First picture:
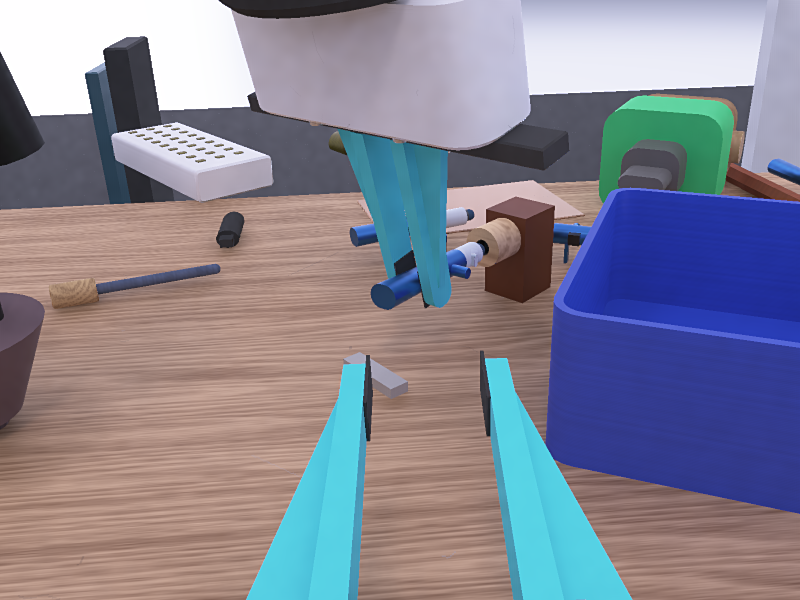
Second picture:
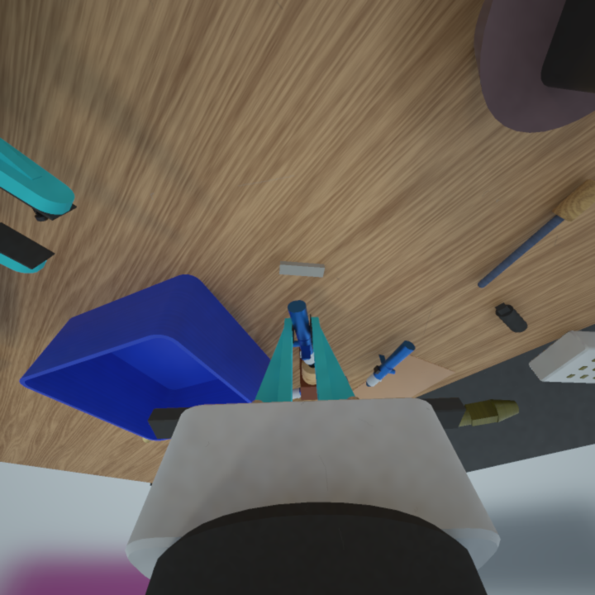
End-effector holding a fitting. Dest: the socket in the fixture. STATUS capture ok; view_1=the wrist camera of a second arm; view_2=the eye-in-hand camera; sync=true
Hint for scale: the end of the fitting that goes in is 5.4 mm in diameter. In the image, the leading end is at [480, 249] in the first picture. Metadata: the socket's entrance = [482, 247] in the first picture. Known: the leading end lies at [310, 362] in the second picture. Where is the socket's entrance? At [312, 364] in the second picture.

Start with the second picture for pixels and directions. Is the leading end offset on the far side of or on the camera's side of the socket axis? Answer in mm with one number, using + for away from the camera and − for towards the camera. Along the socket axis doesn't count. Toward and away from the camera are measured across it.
-1
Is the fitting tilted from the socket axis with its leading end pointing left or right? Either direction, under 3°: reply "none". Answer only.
right
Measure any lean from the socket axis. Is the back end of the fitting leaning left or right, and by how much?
Left, 7°
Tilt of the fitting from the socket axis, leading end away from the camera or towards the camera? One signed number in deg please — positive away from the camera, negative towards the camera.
5
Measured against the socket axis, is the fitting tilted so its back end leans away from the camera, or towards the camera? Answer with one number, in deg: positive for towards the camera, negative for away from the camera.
5
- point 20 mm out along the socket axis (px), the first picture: [448, 263]
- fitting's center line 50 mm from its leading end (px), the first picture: [401, 287]
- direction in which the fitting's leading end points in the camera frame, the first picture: [0.58, -0.30, 0.76]
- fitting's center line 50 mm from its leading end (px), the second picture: [299, 317]
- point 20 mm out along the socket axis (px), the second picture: [312, 346]
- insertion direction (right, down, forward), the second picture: [0.04, 0.73, 0.68]
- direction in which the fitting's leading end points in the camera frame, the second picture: [0.16, 0.67, 0.73]
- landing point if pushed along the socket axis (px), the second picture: [310, 364]
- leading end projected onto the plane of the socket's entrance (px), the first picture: [485, 246]
